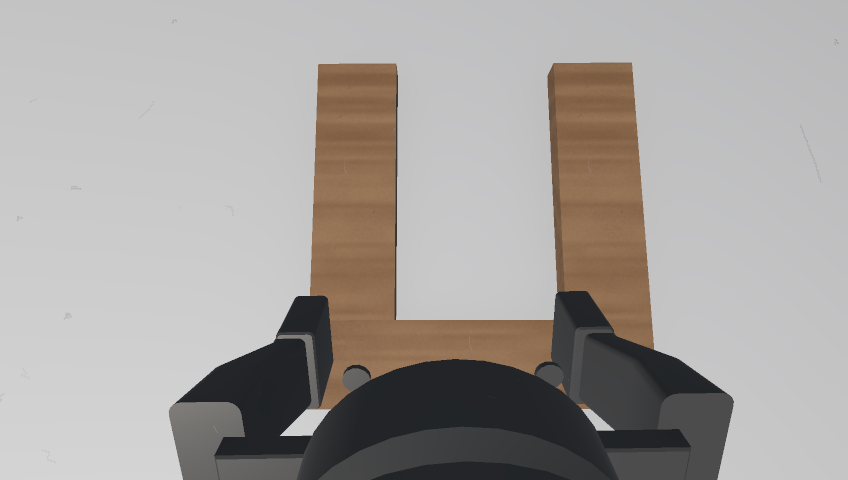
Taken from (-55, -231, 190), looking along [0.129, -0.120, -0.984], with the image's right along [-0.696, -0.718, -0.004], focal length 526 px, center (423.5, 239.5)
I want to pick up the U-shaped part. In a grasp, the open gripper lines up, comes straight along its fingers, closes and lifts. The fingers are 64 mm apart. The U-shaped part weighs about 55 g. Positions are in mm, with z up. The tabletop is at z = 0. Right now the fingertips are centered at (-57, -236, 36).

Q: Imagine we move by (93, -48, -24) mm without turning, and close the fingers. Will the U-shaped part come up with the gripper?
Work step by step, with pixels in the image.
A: Open fingertips: (267, 53) and (442, 50)
Their height above the table: 13 mm
Way in: clear.
The fingers overlap it by 3 mm from their tips.
Width at the pads: 28 mm
Once gripped, the pads press on it head-on.
Weight: about 55 g
Center of mass: (477, 253)
The pads can hold that.
Answer: Yes
